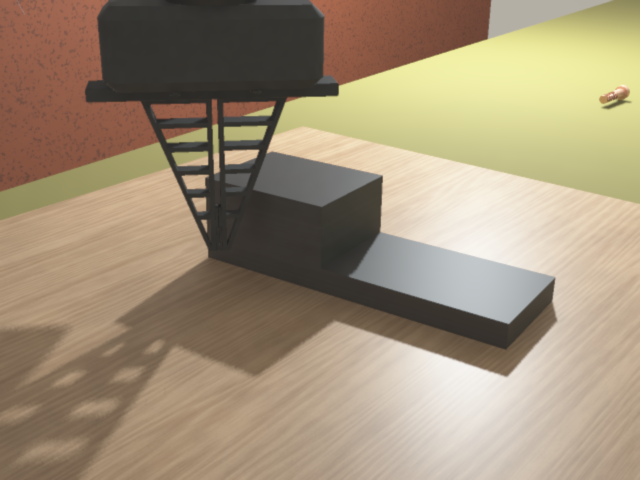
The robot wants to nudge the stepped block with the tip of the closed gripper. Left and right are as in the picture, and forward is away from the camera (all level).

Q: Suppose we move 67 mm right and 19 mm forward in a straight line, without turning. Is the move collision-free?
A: No
